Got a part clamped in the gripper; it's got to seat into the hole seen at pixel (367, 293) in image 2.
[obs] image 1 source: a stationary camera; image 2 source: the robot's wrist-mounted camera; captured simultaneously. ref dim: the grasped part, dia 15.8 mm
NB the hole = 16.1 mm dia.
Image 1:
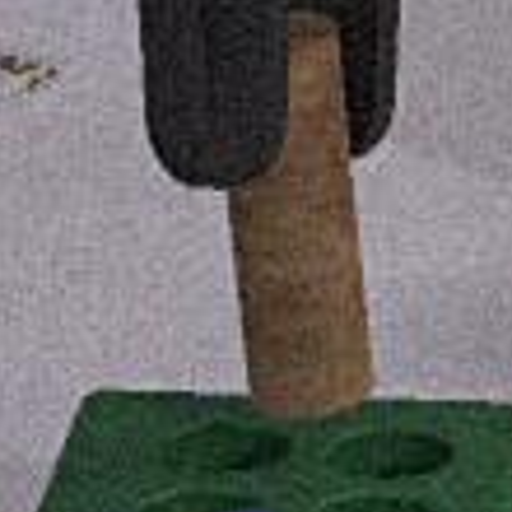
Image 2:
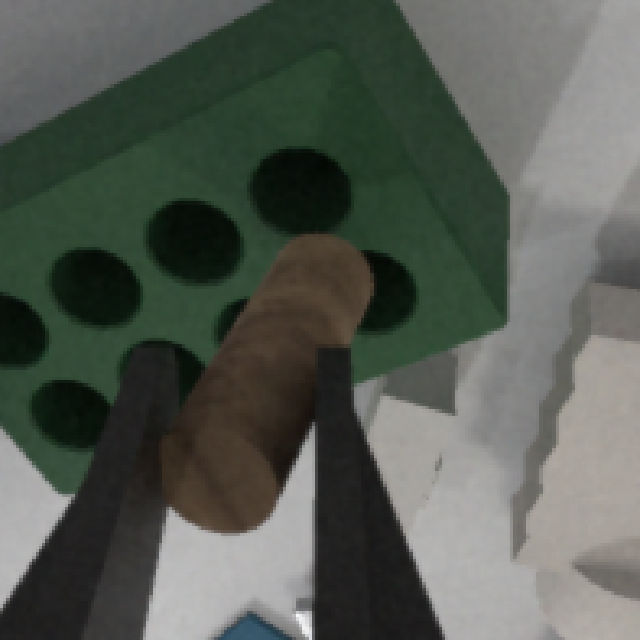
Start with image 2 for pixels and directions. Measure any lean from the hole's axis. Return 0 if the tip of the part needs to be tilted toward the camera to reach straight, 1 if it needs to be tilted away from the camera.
0
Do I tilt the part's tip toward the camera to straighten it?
Yes.
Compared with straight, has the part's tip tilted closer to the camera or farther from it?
Farther from the camera.
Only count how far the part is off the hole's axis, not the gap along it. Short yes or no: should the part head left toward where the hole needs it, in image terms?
No
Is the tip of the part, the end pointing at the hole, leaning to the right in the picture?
Yes
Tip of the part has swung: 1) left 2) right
2
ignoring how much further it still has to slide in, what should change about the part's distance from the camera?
make it farther
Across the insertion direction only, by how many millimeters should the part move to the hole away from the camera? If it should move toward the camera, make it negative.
+7.0 mm
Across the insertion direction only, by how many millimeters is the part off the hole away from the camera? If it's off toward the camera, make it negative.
-7.0 mm
